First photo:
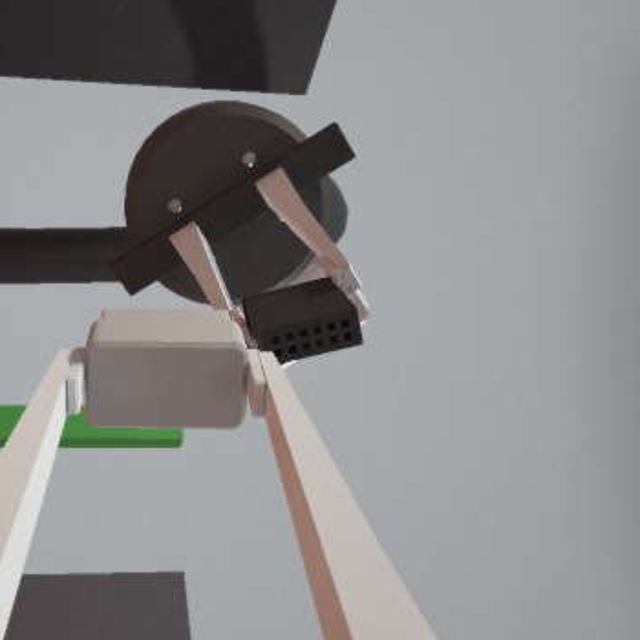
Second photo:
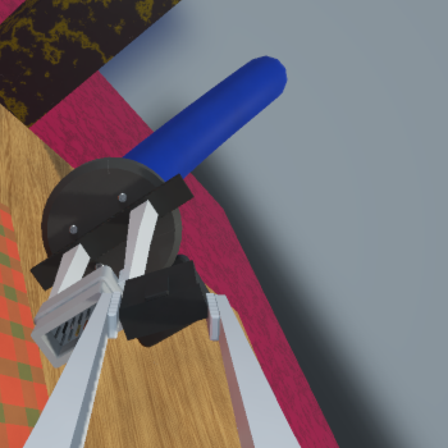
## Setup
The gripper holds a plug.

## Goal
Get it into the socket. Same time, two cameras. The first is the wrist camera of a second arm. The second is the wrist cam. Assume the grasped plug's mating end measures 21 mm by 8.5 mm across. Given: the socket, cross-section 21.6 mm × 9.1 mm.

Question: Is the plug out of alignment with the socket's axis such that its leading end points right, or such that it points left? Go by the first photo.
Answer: right
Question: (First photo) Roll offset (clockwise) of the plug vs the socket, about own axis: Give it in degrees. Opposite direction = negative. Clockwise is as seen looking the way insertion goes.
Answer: +14
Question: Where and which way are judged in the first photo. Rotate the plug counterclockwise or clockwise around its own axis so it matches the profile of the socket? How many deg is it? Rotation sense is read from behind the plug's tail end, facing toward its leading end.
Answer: 14 degrees counterclockwise
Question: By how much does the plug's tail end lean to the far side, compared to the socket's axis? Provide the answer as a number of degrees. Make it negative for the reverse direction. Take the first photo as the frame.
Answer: -1
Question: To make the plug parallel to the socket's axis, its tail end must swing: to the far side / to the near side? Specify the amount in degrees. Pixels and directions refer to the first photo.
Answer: 1 degree to the far side
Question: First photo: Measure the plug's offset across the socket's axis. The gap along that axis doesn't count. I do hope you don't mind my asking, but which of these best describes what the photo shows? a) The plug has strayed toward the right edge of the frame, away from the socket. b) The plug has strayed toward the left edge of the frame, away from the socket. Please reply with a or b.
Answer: a
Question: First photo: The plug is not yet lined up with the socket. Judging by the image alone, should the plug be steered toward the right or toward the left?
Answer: Toward the left
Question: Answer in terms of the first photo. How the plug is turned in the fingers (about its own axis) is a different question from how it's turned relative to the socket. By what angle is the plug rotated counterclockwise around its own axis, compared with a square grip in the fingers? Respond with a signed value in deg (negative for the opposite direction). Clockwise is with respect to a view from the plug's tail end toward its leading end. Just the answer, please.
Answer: +19
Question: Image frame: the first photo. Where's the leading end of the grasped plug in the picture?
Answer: (312, 338)
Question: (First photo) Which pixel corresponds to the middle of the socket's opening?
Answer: (164, 340)
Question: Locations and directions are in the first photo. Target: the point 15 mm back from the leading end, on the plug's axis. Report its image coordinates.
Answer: (297, 315)
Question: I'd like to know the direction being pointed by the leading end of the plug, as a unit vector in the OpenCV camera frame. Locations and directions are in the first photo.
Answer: [0.00, 0.26, -0.96]
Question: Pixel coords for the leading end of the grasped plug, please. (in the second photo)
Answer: (163, 282)
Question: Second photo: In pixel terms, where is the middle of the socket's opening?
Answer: (77, 331)
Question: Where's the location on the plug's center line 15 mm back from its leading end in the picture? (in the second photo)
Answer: (163, 301)
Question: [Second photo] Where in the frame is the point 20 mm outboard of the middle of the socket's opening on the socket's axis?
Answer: (66, 361)
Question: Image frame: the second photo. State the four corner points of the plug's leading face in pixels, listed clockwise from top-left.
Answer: (125, 279), (192, 259), (201, 285), (134, 304)
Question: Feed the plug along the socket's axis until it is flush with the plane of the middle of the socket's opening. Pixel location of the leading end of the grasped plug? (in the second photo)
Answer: (163, 281)
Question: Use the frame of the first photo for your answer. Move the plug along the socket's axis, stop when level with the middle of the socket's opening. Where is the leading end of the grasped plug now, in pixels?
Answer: (312, 339)
